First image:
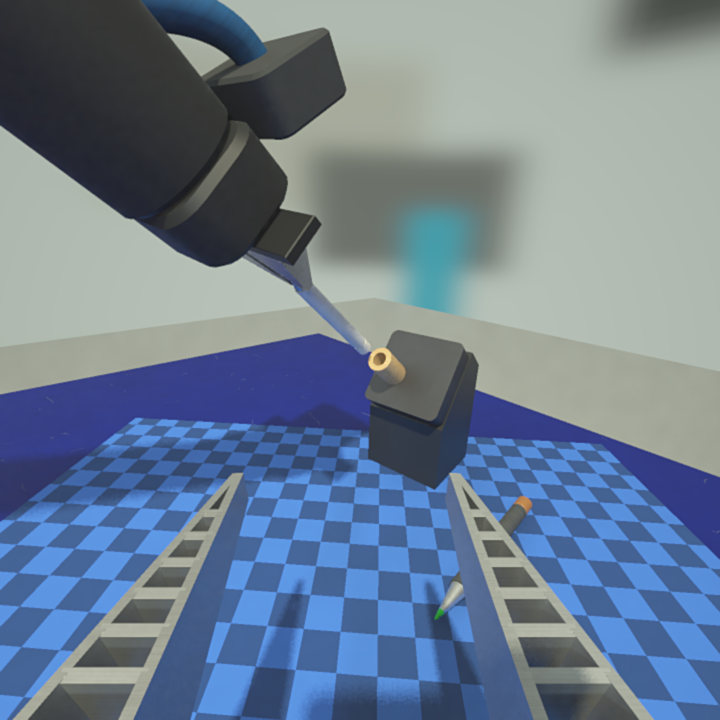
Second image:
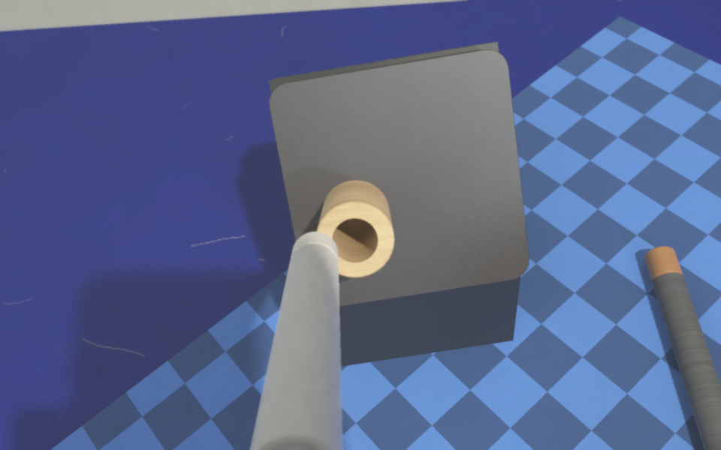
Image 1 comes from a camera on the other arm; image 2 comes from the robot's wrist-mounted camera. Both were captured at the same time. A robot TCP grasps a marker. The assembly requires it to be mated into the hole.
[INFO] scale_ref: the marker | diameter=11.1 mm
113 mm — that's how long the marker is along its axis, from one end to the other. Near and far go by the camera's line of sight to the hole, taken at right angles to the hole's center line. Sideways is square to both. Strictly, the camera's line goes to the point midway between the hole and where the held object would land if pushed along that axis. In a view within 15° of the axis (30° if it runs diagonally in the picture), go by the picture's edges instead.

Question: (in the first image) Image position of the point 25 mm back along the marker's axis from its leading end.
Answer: (350, 334)

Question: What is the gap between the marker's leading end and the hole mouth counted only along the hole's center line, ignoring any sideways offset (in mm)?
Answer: 11.5

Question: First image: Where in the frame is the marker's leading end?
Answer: (364, 348)

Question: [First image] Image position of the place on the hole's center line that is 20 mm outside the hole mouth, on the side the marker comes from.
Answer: (368, 348)

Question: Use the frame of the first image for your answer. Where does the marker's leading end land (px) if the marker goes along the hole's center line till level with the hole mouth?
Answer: (370, 354)

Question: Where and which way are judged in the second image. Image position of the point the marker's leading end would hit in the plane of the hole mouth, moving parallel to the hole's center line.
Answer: (318, 240)

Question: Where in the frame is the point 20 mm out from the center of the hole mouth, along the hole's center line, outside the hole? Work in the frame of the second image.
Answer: (354, 263)

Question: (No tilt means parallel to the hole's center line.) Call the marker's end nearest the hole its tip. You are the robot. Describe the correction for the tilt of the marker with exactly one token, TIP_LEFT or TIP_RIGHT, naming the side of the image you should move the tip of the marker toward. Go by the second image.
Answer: TIP_RIGHT

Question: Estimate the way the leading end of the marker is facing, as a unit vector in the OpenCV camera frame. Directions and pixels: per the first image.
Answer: [0.42, 0.40, 0.81]

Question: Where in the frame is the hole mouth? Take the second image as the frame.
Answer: (355, 240)

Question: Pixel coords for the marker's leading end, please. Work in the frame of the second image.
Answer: (315, 252)

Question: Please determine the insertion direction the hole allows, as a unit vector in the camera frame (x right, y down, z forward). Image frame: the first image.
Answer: [0.45, 0.41, 0.79]

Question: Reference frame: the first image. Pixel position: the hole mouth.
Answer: (379, 358)

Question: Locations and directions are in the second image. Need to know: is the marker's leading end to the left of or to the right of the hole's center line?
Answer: Left

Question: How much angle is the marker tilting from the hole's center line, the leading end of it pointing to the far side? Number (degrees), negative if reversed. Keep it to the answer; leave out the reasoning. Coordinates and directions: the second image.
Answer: 0

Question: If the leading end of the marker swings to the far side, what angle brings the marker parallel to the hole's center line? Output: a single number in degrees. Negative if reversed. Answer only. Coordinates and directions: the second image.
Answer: 0

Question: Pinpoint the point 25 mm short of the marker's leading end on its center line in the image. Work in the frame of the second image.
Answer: (312, 286)
